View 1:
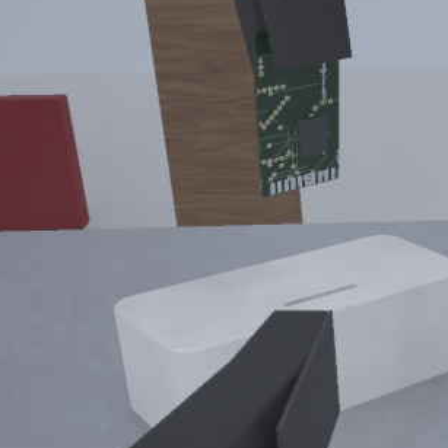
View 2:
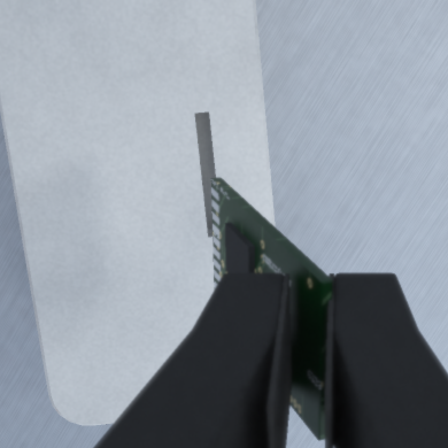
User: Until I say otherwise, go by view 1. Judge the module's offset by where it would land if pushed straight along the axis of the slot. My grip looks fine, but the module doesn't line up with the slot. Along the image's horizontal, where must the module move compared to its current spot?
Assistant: To the right of it.

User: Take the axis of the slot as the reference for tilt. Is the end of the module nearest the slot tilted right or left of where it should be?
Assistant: left

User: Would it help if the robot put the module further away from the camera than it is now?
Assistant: Yes

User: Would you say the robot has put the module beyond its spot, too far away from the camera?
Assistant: No

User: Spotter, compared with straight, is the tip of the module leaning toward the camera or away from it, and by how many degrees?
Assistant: Away from the camera, 16°

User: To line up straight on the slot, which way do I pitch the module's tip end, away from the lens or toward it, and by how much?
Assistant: Toward the lens, 16°

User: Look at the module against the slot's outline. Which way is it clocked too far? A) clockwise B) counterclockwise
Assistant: A

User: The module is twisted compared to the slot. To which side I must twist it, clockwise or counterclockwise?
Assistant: Counterclockwise

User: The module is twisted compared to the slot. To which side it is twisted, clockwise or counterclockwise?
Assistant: Clockwise
